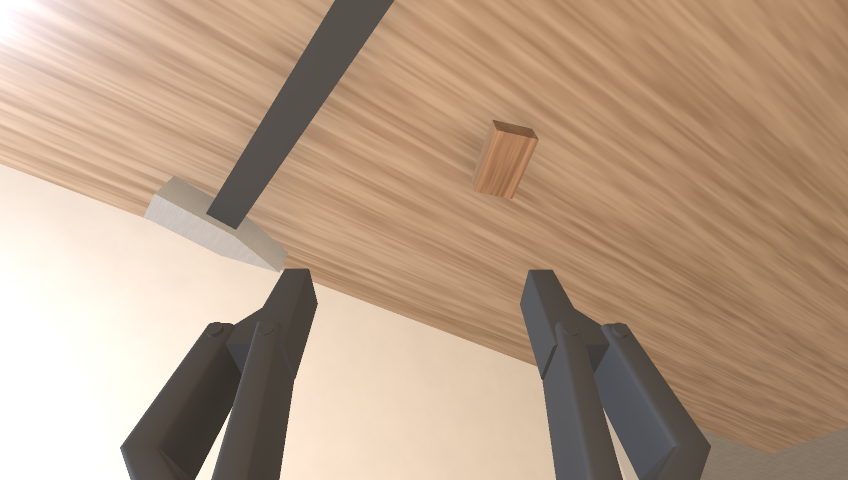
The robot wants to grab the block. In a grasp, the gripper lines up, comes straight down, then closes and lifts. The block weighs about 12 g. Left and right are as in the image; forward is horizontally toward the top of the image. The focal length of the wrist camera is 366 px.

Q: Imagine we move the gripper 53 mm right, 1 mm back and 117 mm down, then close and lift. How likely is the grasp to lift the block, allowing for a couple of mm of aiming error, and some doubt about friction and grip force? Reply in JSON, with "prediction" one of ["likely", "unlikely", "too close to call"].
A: {"prediction": "likely"}

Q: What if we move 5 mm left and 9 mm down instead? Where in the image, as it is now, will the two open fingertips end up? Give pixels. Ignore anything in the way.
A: (306, 270) and (506, 271)

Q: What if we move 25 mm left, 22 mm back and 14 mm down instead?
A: (272, 299) and (451, 299)

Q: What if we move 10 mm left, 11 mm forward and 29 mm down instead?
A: (301, 219) and (490, 220)

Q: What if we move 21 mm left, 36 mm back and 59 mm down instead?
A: (312, 255) and (452, 256)
